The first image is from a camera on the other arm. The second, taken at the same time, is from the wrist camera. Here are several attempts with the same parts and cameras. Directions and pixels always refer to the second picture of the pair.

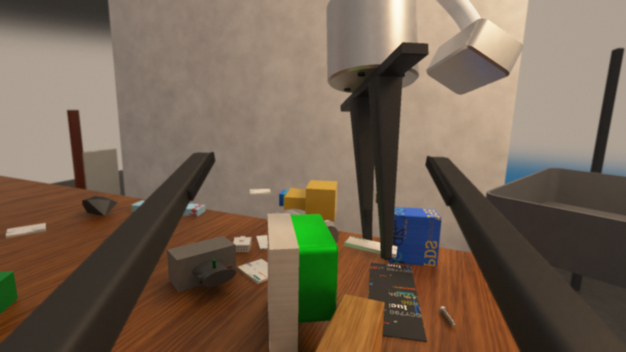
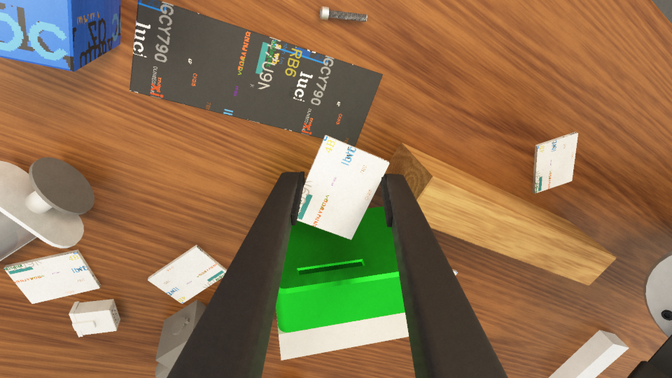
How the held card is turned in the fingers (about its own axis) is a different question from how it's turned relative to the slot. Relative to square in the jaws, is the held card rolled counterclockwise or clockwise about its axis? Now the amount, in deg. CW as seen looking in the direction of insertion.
counterclockwise, 6 degrees
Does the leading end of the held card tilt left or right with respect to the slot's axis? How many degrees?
left, 24 degrees
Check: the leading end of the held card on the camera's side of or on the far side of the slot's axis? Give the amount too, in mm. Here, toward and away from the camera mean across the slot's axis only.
far side, 4 mm
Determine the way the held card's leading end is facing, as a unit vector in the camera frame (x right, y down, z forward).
[-0.40, 0.87, 0.29]

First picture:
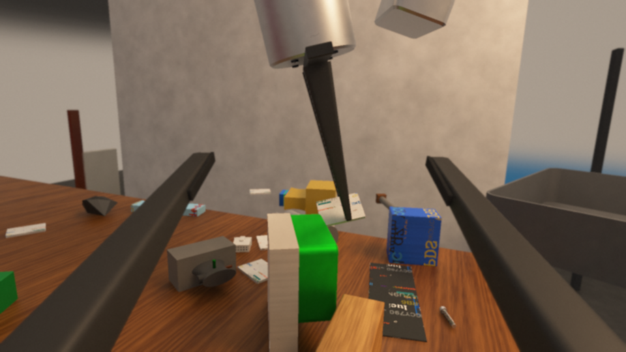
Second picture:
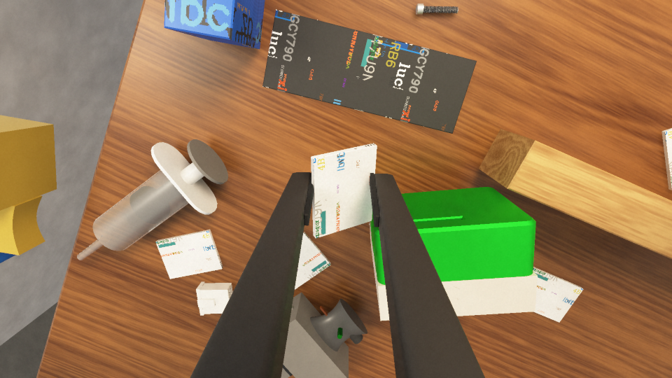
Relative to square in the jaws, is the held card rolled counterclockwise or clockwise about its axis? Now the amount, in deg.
counterclockwise, 29 degrees
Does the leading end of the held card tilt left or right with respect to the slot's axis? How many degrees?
left, 7 degrees
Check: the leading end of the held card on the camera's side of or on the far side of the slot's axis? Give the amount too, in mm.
camera's side, 6 mm
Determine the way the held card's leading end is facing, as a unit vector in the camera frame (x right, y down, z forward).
[-0.01, 0.86, 0.51]
